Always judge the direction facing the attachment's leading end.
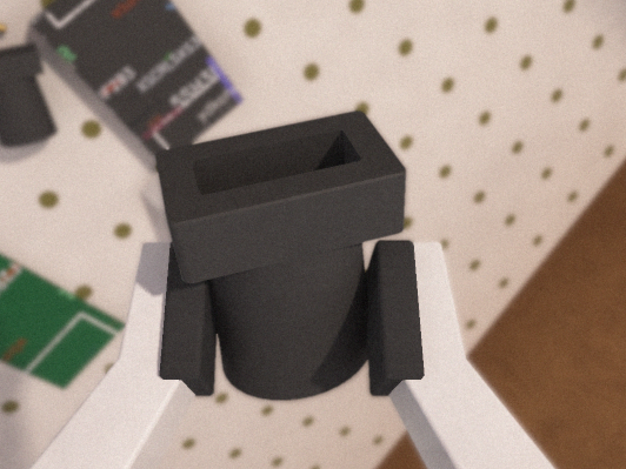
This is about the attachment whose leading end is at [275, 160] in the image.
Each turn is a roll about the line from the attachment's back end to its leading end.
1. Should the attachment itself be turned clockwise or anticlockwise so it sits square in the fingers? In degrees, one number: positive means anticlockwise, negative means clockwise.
-14.9

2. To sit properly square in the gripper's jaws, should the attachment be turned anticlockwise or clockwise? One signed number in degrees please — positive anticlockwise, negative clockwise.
-14.9

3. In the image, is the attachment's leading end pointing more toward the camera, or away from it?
toward
